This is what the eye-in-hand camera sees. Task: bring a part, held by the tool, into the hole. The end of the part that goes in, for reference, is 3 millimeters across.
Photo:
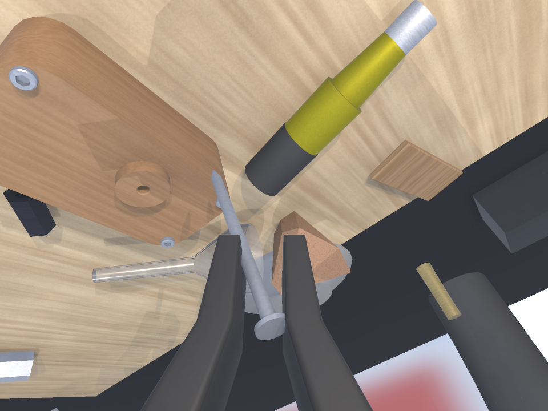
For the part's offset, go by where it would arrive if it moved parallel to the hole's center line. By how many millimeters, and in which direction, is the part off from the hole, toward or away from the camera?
17.8 mm toward the camera

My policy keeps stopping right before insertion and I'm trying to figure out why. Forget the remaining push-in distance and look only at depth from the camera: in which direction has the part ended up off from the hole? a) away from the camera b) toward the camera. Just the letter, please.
b

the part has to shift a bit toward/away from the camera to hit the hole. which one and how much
away, 17.8 mm

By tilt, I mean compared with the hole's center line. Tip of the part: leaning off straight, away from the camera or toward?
Away

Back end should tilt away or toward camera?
away

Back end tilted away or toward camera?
toward

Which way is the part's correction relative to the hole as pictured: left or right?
Left

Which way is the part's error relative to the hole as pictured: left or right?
Right

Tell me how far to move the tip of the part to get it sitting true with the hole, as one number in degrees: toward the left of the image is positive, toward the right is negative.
-3°

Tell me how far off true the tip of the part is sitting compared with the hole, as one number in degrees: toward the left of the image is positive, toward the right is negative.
3°

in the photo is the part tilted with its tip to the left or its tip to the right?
left
